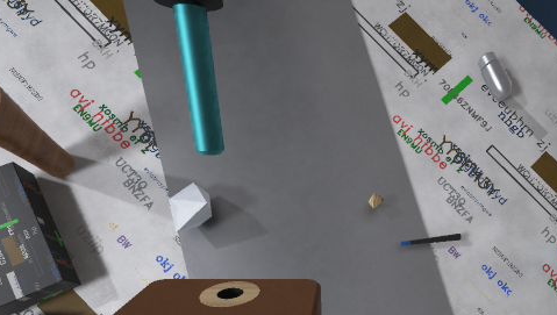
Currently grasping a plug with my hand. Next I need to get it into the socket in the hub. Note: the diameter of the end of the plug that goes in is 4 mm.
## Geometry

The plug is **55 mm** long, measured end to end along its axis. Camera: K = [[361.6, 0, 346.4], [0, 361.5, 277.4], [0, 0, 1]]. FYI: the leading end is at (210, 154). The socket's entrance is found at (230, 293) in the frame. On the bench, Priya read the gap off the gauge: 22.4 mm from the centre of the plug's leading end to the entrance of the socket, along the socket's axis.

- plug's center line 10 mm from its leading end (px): (199, 75)
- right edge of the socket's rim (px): (243, 291)
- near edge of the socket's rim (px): (231, 298)
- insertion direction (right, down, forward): [0.00, 0.92, 0.40]
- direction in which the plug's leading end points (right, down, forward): [0.00, 0.92, 0.40]
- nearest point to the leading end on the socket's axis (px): (210, 154)
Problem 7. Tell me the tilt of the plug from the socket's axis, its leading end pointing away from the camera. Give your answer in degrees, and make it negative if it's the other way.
0
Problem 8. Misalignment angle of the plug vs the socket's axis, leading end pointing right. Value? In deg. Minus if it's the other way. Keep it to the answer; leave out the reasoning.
0
